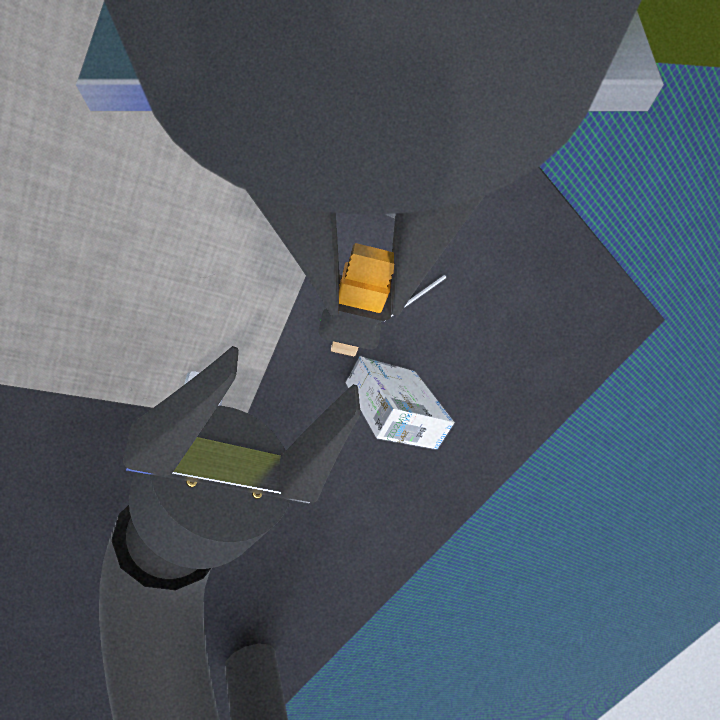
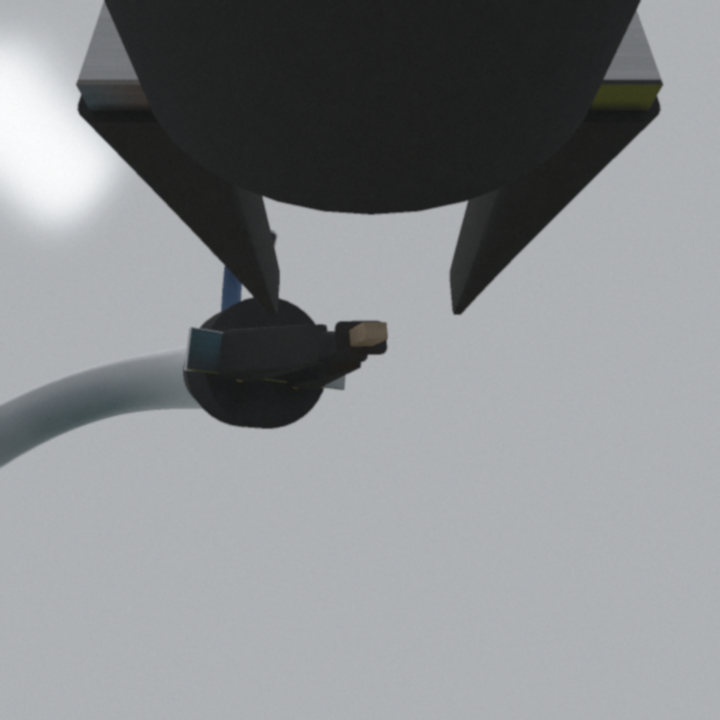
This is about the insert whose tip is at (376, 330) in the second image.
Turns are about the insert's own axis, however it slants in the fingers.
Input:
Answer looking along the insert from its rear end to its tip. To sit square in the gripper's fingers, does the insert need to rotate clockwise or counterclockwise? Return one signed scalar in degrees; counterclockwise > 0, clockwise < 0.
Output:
9
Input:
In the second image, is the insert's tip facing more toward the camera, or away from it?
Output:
toward
